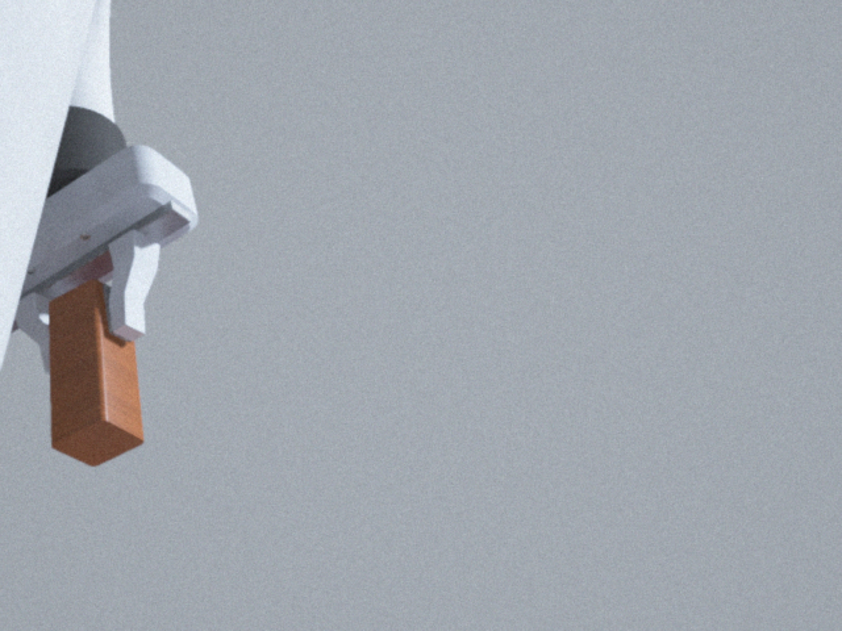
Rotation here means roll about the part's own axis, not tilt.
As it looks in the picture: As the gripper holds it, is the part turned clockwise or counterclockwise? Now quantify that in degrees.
clockwise, 5 deg

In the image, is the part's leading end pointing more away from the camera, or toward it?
toward

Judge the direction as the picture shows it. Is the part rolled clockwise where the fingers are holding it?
yes

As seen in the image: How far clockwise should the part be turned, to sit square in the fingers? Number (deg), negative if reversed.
-5
